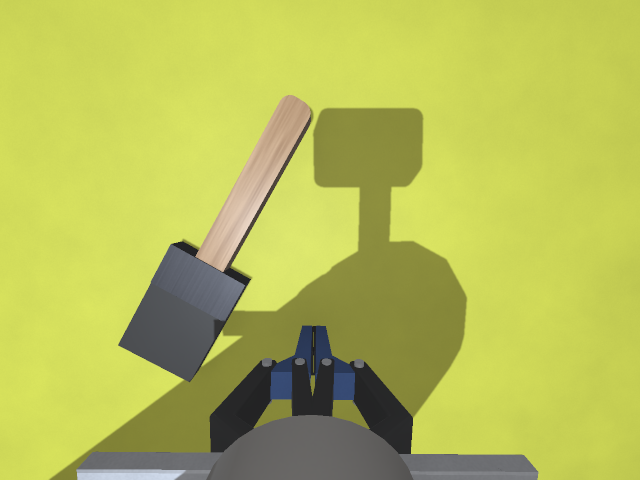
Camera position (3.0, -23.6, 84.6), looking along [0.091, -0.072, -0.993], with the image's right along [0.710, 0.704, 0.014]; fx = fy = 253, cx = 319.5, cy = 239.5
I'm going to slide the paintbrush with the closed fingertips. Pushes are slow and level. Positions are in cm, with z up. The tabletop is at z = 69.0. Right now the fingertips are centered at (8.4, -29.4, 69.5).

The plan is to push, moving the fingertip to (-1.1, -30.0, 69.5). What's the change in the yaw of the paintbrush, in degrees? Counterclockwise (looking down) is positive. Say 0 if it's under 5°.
29
